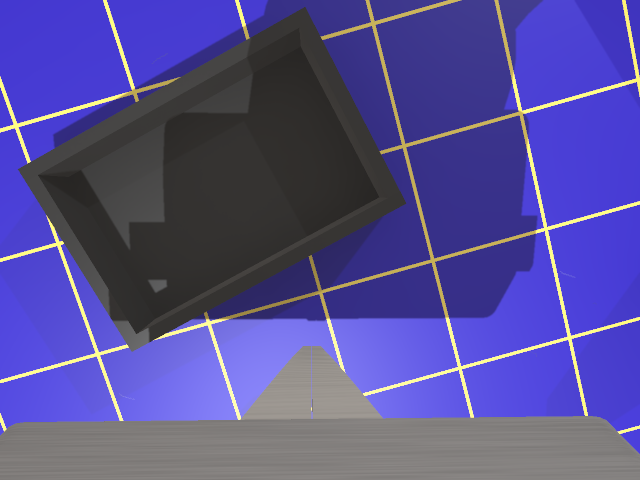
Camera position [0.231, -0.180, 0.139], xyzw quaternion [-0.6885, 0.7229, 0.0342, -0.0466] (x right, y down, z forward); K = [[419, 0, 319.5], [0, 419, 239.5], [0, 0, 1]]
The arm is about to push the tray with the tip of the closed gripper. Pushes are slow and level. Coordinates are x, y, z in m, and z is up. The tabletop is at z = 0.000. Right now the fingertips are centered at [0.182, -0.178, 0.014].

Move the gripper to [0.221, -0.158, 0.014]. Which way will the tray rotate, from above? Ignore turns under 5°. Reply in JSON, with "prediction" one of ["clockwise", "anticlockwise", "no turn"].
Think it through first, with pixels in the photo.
The push goes from [311, 351] to [240, 228].
In the photo, it goes mostly up.
The center of mass is at [223, 187]. Projected to the push's height, it's at [218, 186].
The push's line passes through the center of mass.
Pushing up, through the center of mass, slides it with almost no turn.
Answer: {"prediction": "no turn"}
